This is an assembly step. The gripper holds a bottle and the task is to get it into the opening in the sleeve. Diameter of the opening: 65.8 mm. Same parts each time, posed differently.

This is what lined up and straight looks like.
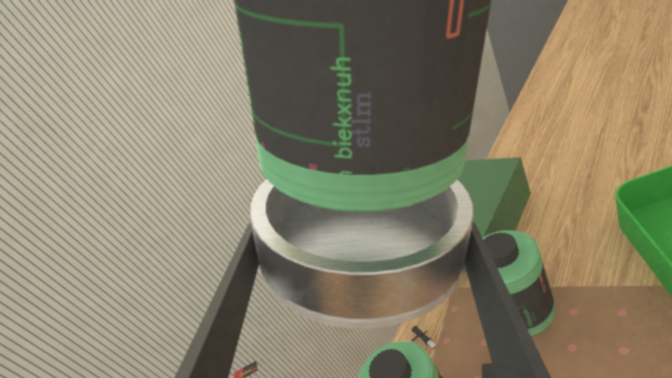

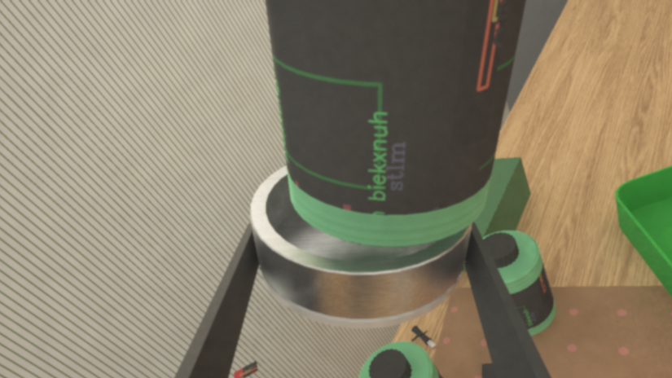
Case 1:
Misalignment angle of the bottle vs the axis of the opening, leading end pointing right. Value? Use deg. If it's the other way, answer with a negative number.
0.7
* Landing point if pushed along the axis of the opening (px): (386, 200)

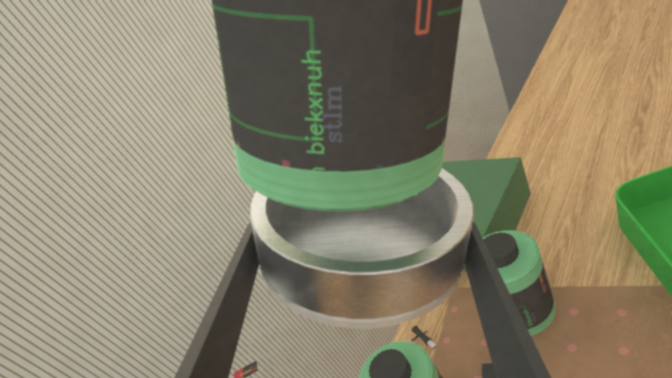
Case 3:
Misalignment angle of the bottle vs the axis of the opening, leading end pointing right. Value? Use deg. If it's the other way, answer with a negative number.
-0.8
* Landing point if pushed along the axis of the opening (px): (341, 200)

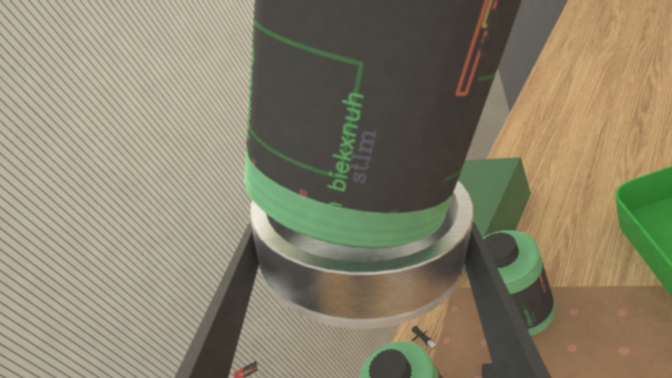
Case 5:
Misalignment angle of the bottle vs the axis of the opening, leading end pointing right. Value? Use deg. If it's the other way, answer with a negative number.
-11.2
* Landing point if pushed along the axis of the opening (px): (346, 209)

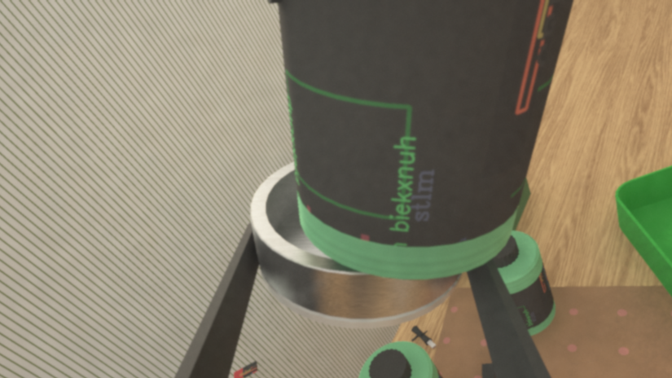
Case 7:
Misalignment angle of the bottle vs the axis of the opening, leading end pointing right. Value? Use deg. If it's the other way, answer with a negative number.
0.0
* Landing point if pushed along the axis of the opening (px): (402, 223)

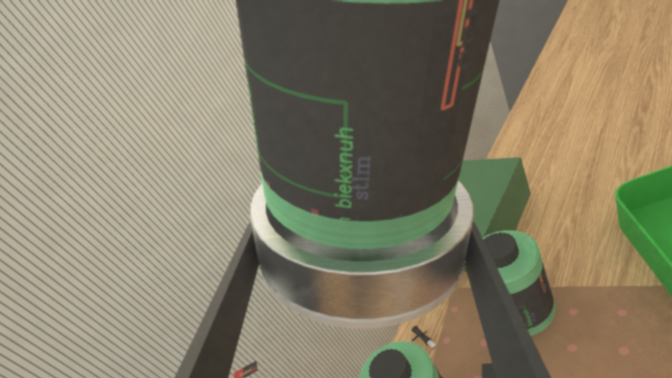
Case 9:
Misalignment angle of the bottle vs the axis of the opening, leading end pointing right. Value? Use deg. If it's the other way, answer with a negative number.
-1.9
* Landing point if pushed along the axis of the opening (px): (358, 194)

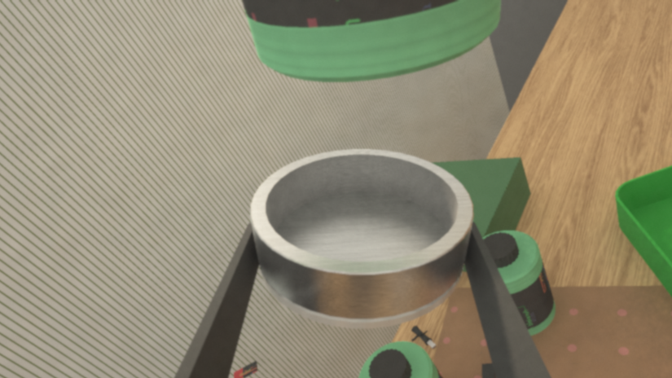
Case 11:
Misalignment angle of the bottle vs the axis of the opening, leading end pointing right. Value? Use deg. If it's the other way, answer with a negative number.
8.0
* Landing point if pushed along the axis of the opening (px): (372, 197)

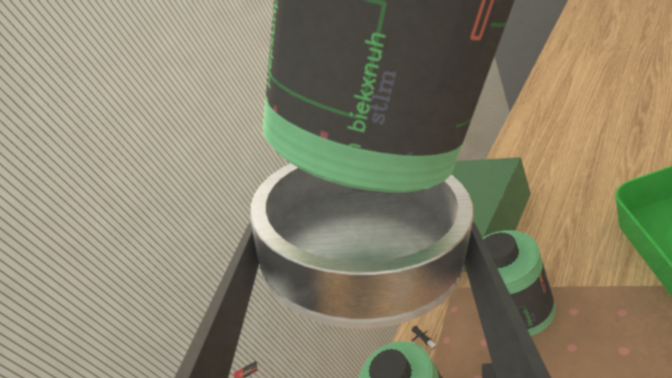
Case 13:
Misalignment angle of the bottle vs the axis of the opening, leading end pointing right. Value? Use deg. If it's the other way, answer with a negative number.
-11.9
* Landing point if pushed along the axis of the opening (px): (359, 185)
